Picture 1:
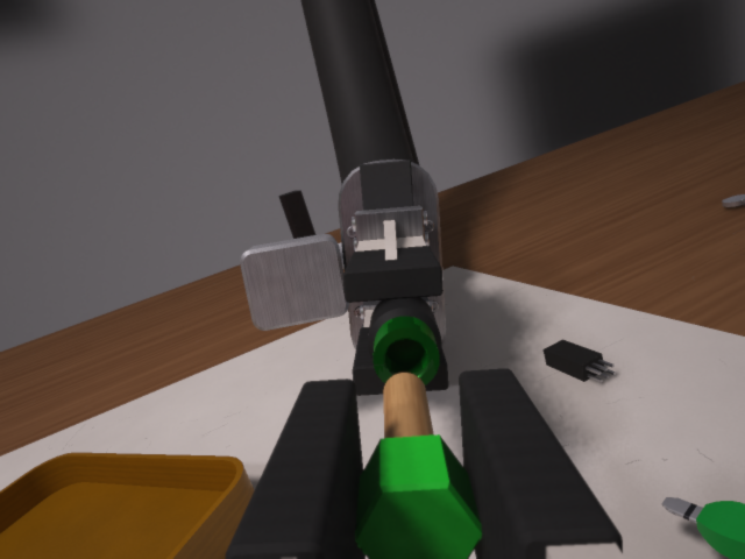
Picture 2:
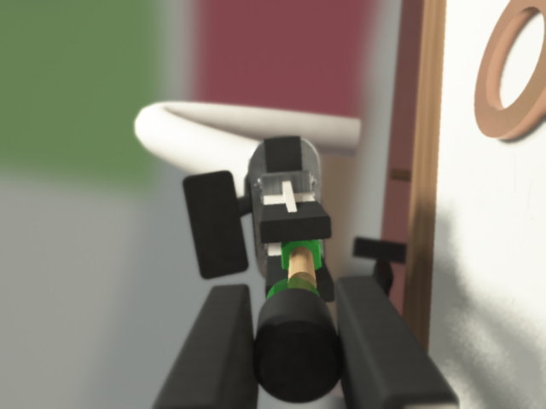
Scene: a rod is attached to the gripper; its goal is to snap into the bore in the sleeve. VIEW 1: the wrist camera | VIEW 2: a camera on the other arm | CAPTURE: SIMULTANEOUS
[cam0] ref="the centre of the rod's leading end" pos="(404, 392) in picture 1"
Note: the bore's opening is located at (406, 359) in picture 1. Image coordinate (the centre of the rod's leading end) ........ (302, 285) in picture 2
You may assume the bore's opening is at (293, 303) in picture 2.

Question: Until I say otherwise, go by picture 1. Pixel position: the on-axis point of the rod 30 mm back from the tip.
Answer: (414, 497)
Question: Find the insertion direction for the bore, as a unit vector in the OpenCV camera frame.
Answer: [0.03, -0.20, 0.98]
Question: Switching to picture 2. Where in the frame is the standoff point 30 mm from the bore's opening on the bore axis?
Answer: (290, 265)
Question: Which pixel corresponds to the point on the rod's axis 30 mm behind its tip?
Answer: (300, 254)
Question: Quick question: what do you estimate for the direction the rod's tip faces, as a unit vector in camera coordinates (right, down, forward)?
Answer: [-0.06, 0.15, -0.99]
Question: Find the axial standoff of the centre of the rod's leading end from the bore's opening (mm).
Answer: 9.5 mm
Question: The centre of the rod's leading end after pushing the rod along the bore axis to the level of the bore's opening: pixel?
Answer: (304, 299)
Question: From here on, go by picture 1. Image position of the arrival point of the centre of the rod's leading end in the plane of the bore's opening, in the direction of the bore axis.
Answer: (403, 372)
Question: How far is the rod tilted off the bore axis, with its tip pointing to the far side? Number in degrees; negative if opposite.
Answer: -2
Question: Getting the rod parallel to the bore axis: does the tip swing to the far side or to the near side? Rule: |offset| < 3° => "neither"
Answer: neither
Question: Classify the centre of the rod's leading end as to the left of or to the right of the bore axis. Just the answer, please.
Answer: left
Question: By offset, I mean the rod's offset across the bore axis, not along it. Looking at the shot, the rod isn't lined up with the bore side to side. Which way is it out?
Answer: Left
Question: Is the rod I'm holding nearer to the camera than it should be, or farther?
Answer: It's farther than it should be.
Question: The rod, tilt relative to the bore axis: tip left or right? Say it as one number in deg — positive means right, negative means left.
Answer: -1
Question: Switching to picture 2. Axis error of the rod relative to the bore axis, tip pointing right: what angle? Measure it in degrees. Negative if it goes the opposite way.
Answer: -2
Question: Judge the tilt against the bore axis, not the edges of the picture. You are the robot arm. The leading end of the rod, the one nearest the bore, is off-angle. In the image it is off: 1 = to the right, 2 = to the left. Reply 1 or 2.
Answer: 2
